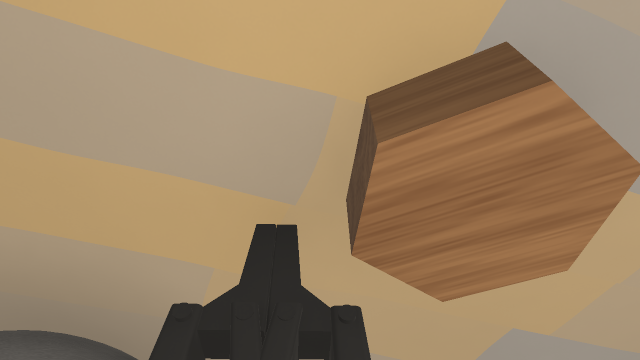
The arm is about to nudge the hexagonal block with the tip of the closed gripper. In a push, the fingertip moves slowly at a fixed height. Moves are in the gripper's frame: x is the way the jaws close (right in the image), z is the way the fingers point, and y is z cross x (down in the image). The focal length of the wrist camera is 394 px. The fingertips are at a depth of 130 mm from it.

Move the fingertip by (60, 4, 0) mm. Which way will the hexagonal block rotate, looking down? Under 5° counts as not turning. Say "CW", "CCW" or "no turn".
CCW
